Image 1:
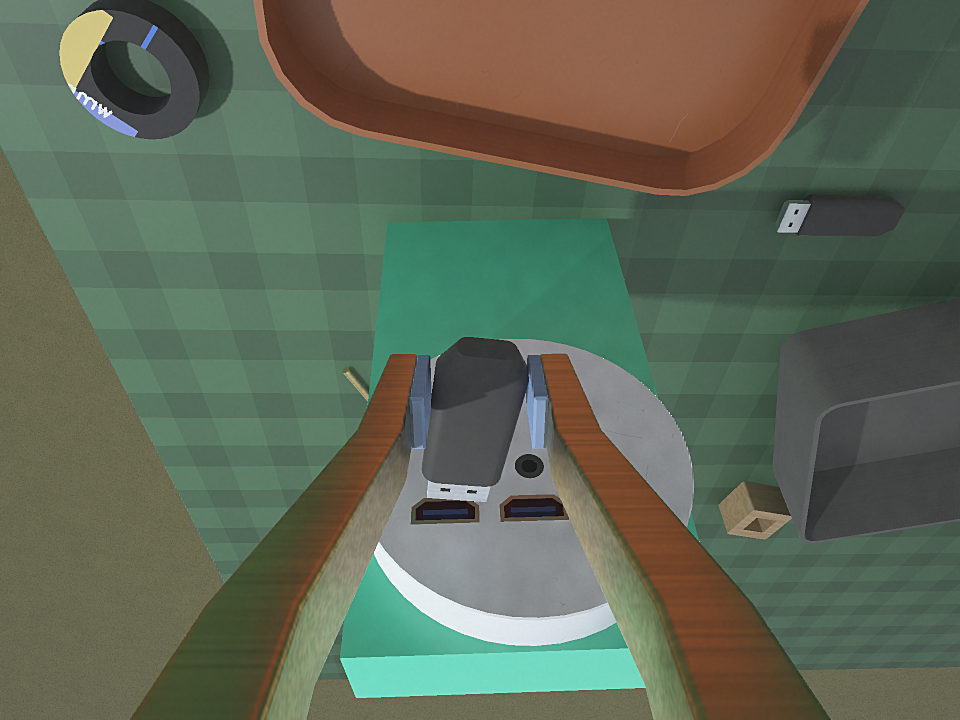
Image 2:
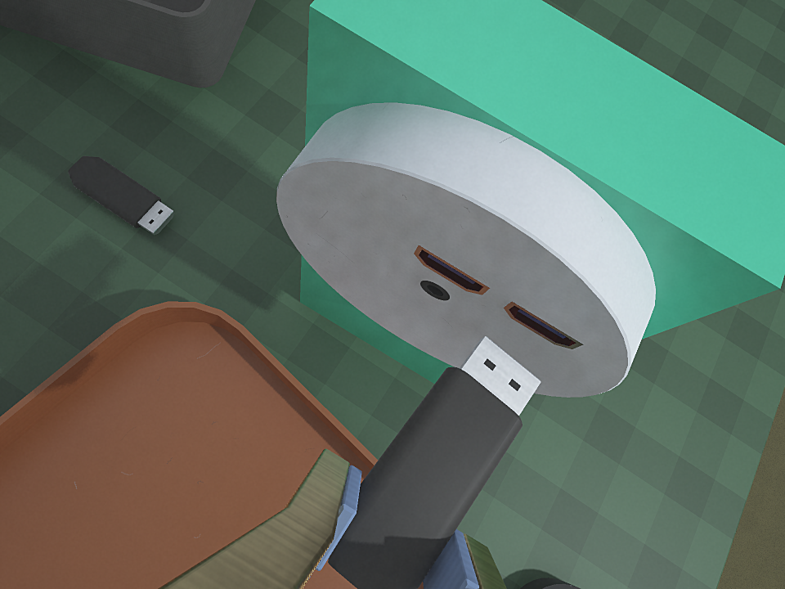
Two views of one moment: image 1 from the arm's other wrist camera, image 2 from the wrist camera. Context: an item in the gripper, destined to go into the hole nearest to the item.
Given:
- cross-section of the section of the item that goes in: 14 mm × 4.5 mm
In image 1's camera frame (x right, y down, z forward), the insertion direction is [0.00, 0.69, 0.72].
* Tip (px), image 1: [456, 492]
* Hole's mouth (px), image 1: [445, 510]
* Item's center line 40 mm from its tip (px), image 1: [480, 382]
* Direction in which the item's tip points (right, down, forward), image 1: [-0.14, 0.68, 0.72]
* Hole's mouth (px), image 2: [540, 327]
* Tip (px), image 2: [509, 360]
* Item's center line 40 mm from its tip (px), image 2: [388, 534]
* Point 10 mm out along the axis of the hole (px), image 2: [520, 367]
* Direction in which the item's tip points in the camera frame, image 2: [0.60, -0.72, 0.35]
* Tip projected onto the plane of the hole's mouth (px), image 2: [530, 317]
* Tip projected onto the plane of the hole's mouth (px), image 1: [457, 515]
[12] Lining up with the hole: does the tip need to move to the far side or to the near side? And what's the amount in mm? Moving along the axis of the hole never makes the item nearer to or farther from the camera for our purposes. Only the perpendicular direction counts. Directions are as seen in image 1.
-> Far side, 1.7 mm
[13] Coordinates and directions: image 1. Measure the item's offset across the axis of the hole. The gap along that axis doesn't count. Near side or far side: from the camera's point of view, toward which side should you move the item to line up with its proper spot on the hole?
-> Far side
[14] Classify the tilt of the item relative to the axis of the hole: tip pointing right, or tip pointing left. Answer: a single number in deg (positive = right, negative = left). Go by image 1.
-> -8
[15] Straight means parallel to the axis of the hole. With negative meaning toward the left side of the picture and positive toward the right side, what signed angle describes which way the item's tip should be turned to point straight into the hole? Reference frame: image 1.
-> +8°
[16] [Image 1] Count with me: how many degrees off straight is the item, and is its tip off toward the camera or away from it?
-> 2 degrees, away from the camera.
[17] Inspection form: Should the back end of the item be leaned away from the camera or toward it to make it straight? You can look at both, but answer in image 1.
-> The back end should be leaned 2° away from the camera.
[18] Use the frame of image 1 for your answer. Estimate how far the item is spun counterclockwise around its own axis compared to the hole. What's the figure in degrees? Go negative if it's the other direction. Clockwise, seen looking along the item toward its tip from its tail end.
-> -2
